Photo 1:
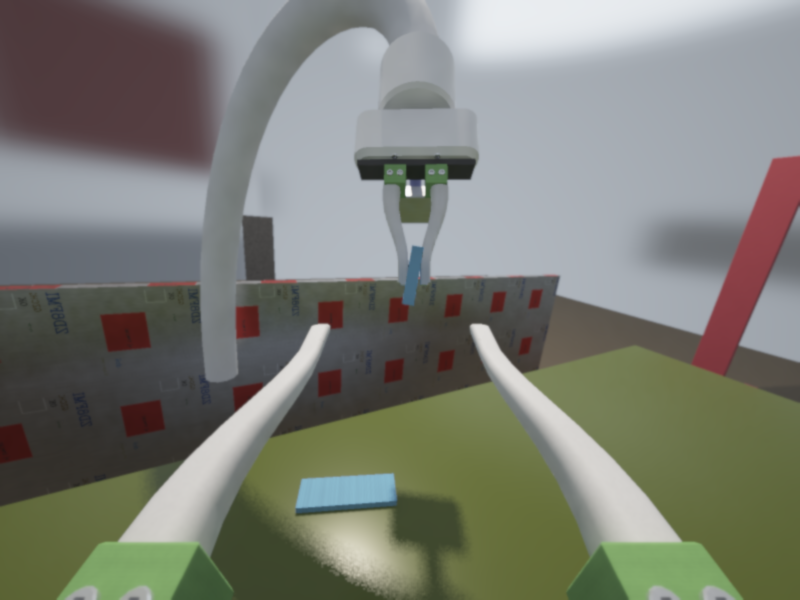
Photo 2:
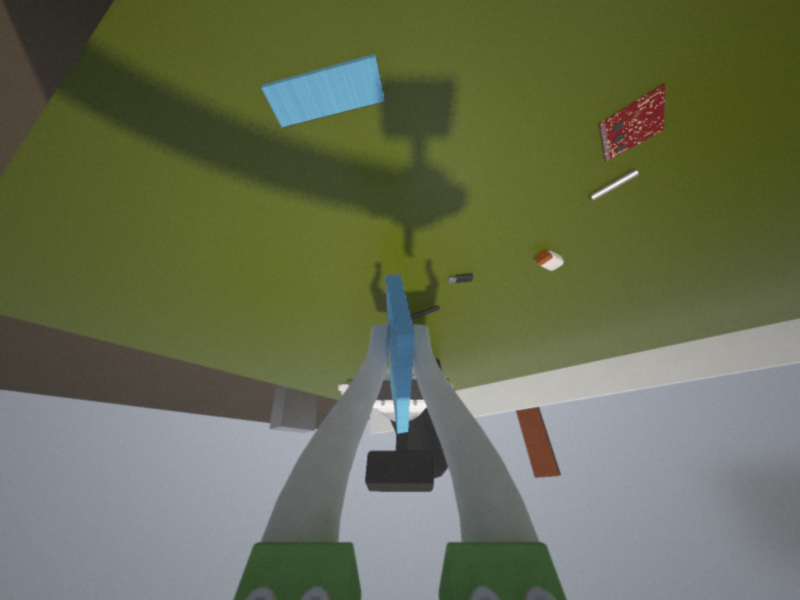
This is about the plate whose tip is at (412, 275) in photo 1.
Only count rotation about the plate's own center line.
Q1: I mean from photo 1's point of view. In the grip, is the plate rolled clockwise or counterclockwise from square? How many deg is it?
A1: Clockwise, 9.0 degrees
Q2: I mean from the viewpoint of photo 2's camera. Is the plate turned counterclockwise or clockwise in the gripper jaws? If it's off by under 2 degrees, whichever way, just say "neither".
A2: Counterclockwise
